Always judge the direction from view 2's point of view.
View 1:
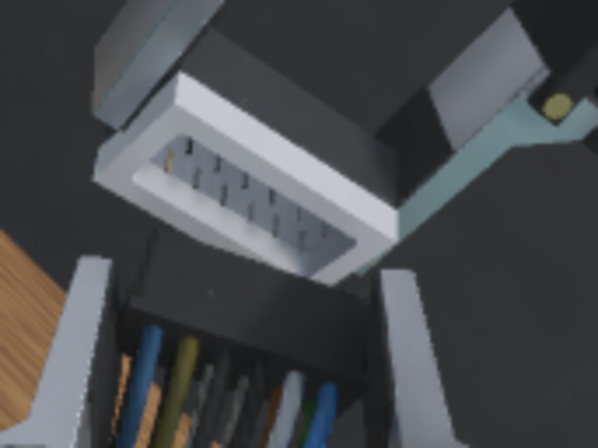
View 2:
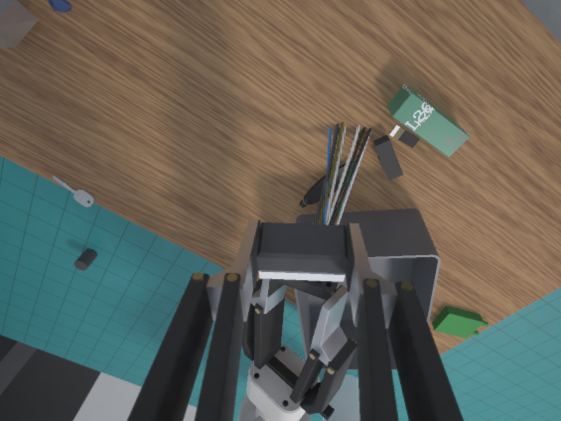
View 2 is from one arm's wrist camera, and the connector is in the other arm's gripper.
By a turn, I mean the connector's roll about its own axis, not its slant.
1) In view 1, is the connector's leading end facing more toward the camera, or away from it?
away

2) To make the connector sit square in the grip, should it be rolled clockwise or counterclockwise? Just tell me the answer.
clockwise
